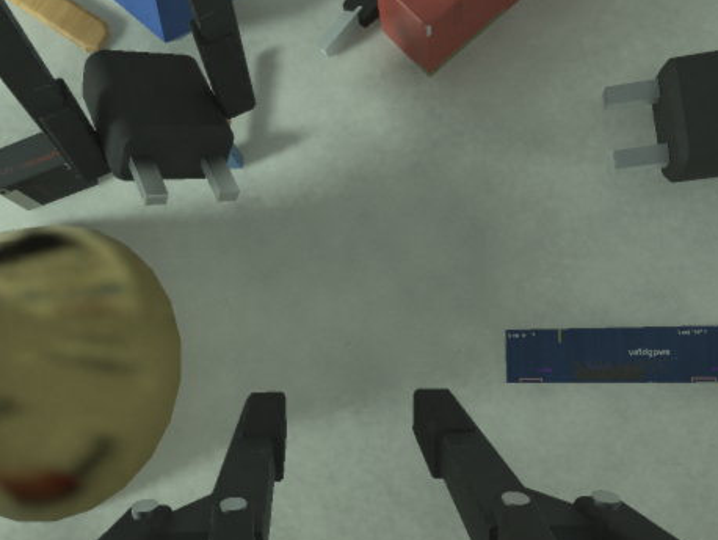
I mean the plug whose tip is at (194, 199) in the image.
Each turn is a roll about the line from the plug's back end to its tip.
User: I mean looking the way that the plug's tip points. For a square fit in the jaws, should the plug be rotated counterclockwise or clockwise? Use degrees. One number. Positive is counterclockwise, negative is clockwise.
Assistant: -30
